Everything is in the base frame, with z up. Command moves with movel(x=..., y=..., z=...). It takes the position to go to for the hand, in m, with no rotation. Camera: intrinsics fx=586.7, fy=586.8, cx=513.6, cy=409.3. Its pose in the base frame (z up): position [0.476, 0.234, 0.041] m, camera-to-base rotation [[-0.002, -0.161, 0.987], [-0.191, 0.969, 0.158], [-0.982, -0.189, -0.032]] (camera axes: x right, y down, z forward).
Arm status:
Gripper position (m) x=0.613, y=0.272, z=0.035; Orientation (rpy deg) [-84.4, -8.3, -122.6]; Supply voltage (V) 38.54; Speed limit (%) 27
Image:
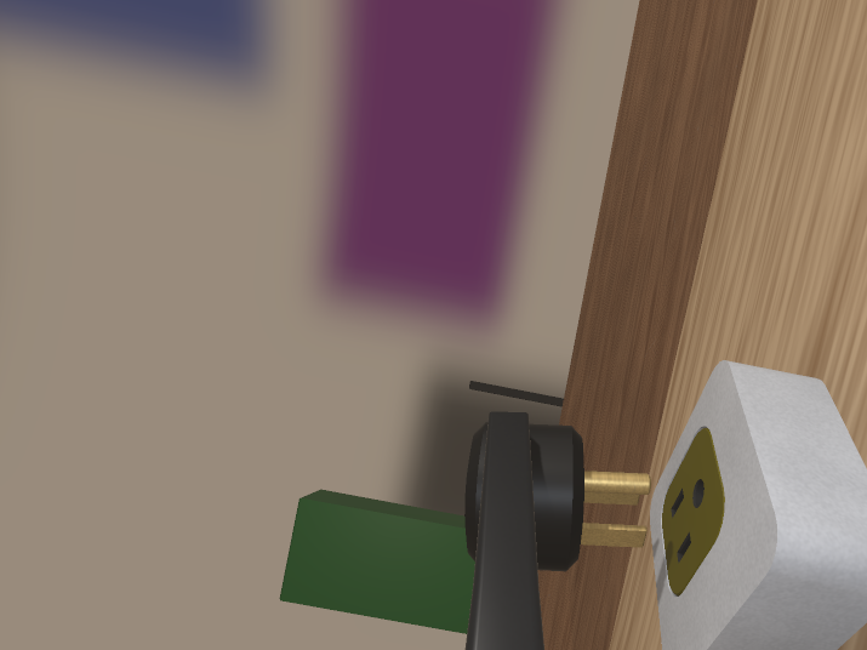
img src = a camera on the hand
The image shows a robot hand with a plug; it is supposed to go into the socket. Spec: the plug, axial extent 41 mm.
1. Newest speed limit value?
27%
